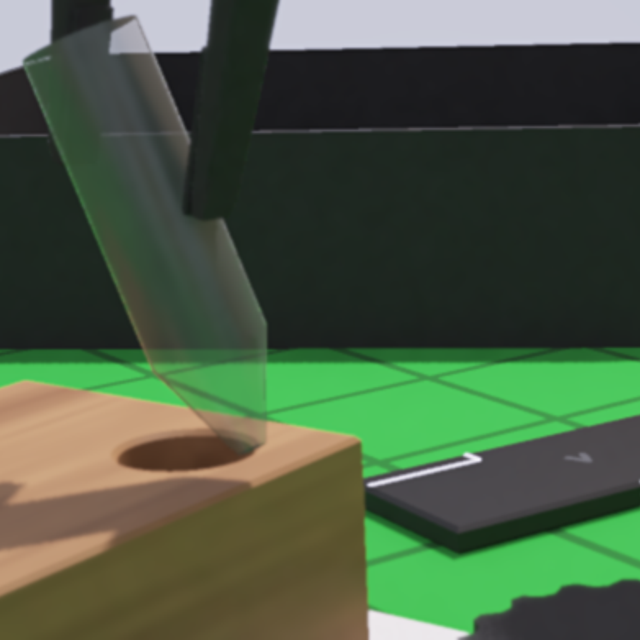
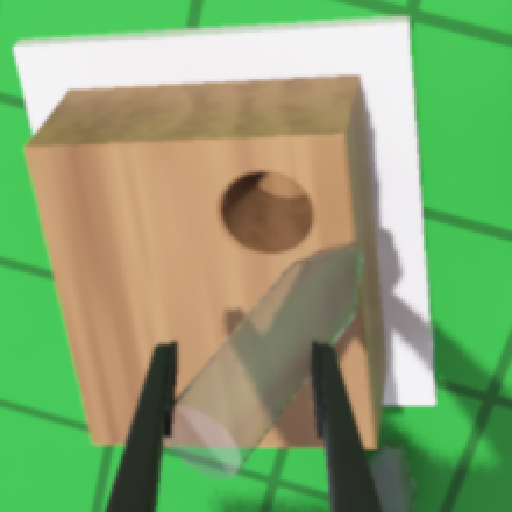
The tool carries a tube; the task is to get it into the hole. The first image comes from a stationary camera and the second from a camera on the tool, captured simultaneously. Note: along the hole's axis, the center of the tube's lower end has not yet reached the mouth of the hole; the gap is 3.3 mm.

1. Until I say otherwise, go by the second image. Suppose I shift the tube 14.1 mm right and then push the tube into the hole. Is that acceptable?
Not yet. That move goes the wrong way. Swing the tube's rear end 18° right and 13° closer to the camera, pivoting on its leading end. Shift the tube 14.1 mm left. Then push it straight in.
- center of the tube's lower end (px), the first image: [252, 448]
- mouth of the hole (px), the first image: [185, 449]
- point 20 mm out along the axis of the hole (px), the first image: [174, 261]
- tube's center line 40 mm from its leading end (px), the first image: [93, 69]
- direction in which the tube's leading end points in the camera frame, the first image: [0.38, 0.92, 0.05]
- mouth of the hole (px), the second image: [266, 215]
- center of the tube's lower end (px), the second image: [352, 252]
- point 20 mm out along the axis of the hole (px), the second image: [242, 284]
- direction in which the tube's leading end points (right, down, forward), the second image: [0.51, -0.53, 0.68]
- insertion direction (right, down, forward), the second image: [0.18, -0.47, 0.86]
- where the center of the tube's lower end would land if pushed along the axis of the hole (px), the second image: [355, 241]
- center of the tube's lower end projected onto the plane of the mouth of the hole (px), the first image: [253, 481]
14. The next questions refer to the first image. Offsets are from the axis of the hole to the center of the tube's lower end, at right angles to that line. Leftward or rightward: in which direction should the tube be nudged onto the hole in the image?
Leftward
